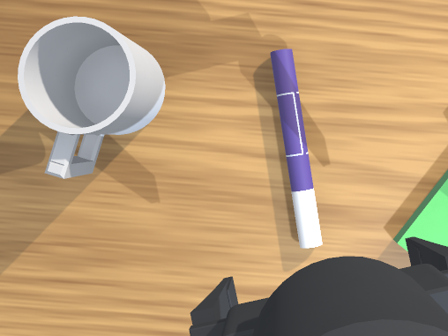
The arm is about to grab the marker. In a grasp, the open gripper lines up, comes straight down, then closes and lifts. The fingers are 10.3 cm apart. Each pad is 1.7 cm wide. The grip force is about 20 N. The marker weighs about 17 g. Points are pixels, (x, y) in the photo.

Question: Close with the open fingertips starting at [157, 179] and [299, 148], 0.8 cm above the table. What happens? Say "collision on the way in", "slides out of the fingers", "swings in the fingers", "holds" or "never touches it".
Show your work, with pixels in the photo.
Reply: Way in: a finger hits the marker at [297, 136].
Answer: collision on the way in
